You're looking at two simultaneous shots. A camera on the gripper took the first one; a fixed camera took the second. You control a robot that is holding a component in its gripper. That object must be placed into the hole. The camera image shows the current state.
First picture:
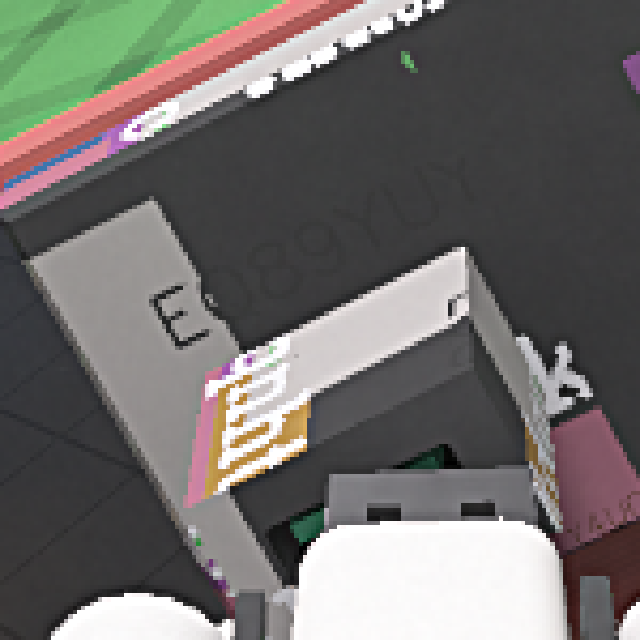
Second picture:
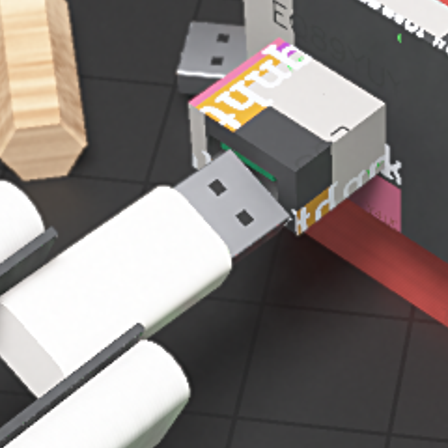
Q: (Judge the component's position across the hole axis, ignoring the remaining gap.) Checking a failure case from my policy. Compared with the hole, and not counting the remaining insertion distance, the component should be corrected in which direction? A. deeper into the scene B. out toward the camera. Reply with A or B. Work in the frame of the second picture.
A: A
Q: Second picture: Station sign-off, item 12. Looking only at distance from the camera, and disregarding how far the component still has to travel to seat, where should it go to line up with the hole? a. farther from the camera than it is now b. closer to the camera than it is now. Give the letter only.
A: a
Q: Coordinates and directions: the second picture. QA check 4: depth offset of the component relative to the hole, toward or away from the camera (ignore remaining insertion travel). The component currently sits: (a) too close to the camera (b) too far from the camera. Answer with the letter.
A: a
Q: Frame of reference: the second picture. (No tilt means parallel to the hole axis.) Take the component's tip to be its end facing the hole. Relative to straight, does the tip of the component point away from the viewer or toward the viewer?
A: away
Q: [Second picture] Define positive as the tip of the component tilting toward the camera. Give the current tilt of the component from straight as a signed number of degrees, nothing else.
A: -5
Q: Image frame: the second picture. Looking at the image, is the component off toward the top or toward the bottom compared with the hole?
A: It's off toward the bottom of the image.
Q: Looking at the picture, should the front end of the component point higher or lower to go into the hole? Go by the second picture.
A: higher
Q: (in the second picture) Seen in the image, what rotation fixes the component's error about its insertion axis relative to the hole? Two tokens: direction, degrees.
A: anticlockwise 25
